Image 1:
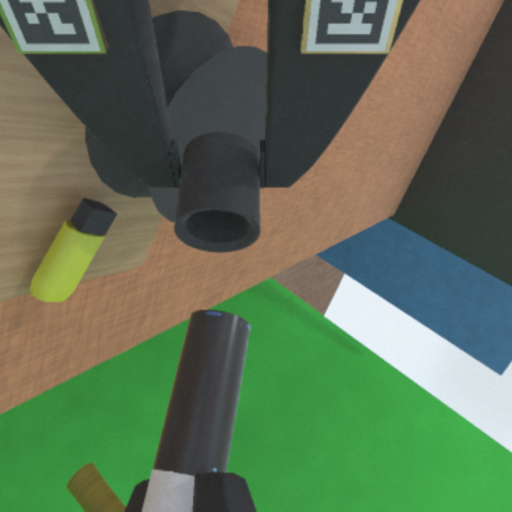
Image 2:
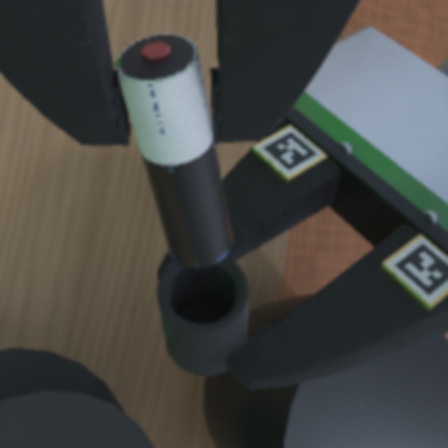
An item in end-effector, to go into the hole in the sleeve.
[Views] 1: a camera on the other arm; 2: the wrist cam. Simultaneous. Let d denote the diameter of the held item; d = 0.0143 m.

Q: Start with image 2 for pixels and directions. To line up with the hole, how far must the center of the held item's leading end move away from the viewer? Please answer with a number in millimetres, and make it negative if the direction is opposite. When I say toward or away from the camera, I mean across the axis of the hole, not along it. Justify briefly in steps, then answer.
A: Image 2: tip at [200, 243], hole at [202, 289]
Image 1: tip at [220, 320], hole at [217, 231]
Let g be the gap along the axis, d the offset away from image 2's camera, and s the offset to the right in image 2
s ≈ 0.4 mm
In image 2 it looks 9.9 mm out along the axis: 0.49 g + 0.87 d = 9.9
In image 1 it looks 20.6 mm out along the axis: 0.85 g - 0.24 d - 0.46 s = 20.6
Solving: g = 23.9 mm, d = -2.1 mm
Answer: 2.1
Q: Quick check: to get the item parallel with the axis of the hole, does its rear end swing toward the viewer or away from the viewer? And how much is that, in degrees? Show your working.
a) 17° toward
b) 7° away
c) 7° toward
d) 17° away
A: If it were straight, the item would be seen about 33° from end-on
It's seen about 40° from end-on
Its rear end leans 40 - 33 = 7° away from the viewer, so its tip points toward the viewer
Answer: c
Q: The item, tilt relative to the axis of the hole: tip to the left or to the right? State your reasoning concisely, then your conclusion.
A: Tip at [200, 243]
50 mm back along its center line: [156, 55]
If it were straight, that would be at [187, 74]
The difference has a component of 30.2 px to the left
At about 6.0 px/mm, that's 30.2 / 6.0 = 5.0 mm
Its rear end leans asin(5.0 / 50) = 6° that way, so its tip points to the right
Answer: right
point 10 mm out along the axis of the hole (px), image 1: [215, 265]
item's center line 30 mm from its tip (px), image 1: [190, 470]
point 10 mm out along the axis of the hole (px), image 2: [200, 268]
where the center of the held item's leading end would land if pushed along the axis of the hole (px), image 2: [204, 296]
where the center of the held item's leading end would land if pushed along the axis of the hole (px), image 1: [224, 233]
